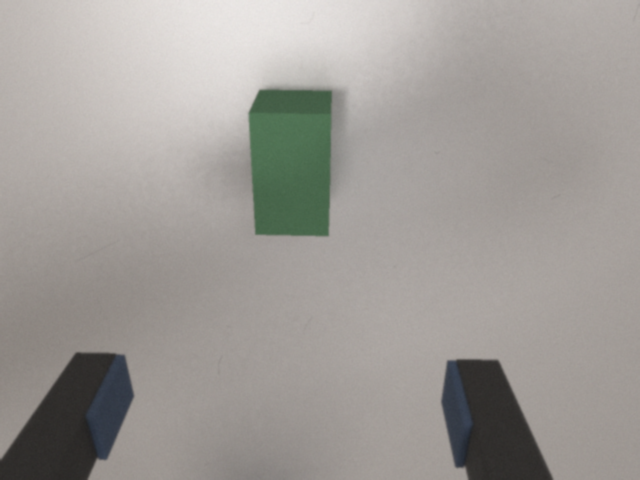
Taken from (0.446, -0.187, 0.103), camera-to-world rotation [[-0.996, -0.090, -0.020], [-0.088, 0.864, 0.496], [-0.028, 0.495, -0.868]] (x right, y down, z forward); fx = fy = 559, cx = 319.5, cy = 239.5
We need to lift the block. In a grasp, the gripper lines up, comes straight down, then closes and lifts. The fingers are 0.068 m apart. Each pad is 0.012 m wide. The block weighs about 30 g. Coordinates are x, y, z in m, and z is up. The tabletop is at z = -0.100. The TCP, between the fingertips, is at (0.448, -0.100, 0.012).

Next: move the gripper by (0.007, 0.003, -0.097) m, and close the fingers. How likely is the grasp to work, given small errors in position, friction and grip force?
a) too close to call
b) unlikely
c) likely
c
